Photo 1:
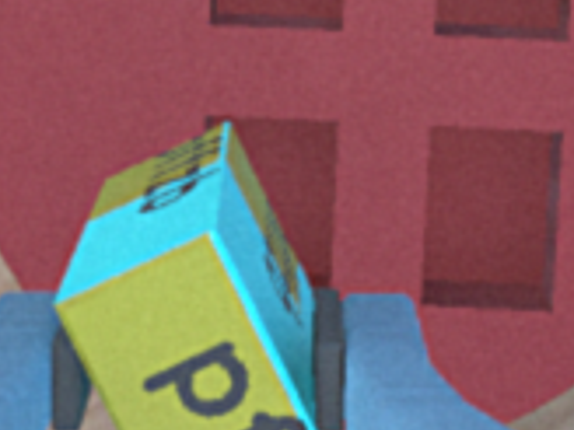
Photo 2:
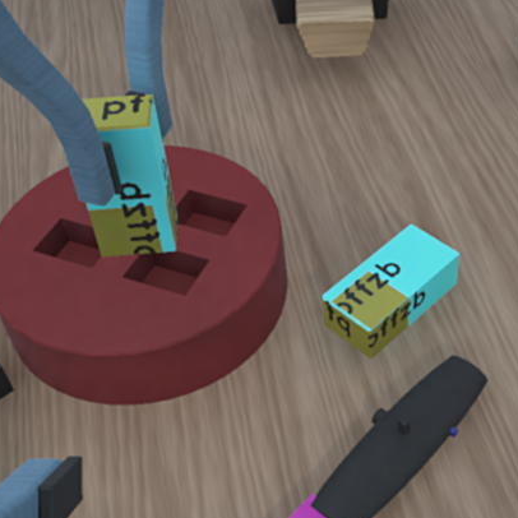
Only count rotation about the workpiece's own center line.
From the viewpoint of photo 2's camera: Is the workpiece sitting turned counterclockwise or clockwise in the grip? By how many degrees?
Counterclockwise, 26°
